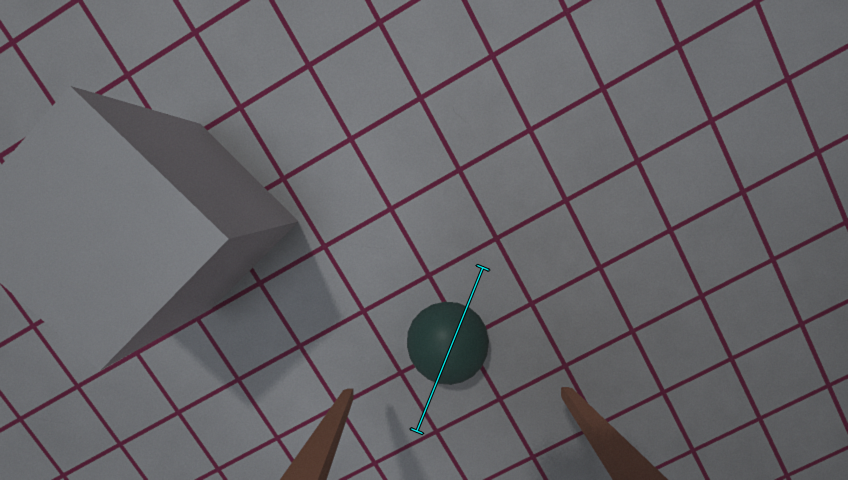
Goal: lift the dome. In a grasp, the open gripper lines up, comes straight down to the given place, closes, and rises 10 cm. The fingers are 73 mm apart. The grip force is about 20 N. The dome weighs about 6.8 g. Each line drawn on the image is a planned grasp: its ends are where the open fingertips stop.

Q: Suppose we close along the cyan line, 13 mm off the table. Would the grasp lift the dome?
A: No.
